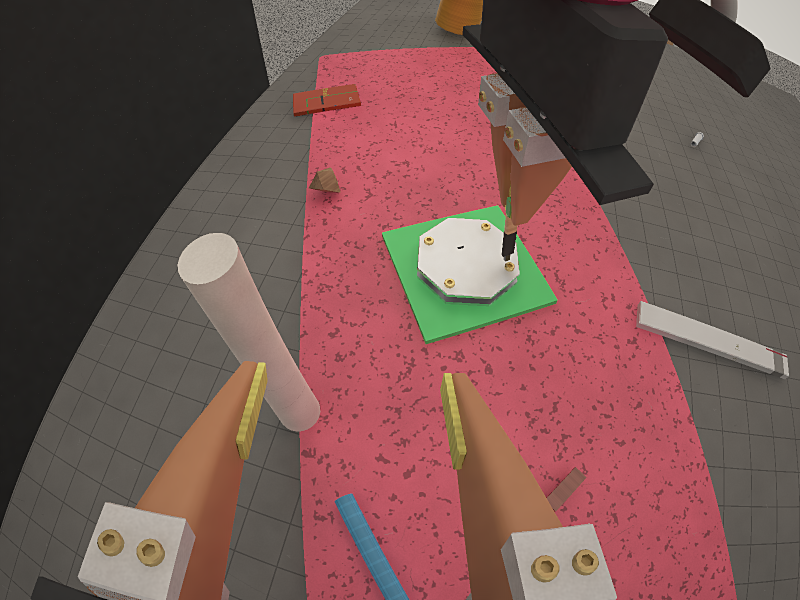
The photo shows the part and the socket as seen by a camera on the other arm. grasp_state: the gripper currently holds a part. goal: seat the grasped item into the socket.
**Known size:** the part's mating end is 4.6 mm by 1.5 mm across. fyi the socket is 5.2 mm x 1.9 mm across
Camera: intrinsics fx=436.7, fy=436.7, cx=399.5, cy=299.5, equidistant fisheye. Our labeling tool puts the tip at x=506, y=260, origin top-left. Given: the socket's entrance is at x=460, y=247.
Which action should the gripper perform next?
Tilt the part's tail end 5.0° to the right and 9.8° further from the camera, pivoting on its tip. Move the part 31.2 mm to the left and 5.0 mm further from the camera. Then guide it straight in.
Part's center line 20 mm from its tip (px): x=508, y=243
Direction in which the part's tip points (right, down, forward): [0.15, 0.43, 0.89]
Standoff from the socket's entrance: 2.9 mm
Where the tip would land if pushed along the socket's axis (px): x=506, y=263
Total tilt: 11.0°
